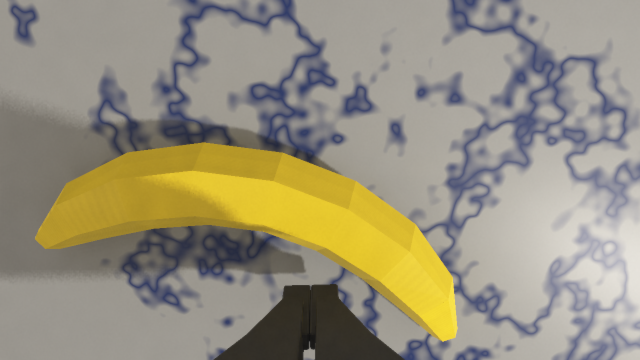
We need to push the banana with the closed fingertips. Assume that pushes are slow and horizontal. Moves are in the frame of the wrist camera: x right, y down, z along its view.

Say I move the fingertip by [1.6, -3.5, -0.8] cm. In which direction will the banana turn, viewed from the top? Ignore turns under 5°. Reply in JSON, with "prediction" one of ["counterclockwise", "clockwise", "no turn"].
{"prediction": "counterclockwise"}

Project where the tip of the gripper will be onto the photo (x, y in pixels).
[354, 201]

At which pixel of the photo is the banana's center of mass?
[267, 219]
